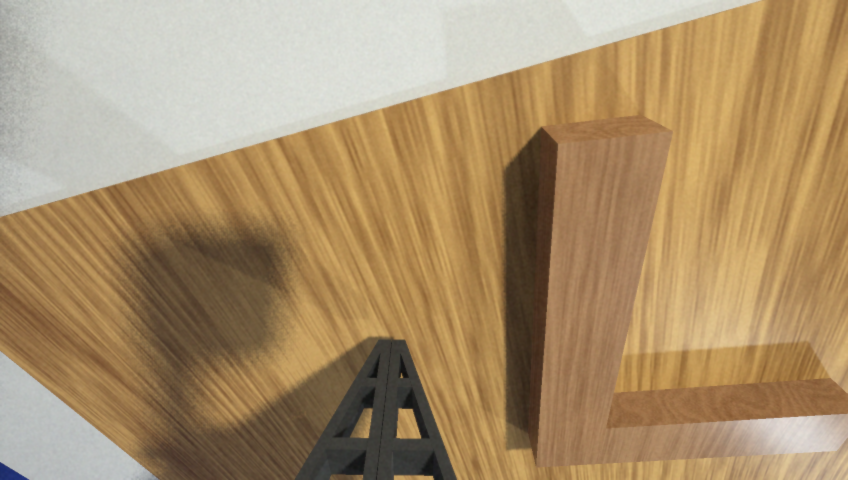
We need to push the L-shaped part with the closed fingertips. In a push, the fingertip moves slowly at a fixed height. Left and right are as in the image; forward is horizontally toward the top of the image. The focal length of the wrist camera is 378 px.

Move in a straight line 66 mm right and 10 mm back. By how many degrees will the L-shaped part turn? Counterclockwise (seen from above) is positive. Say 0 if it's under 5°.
0
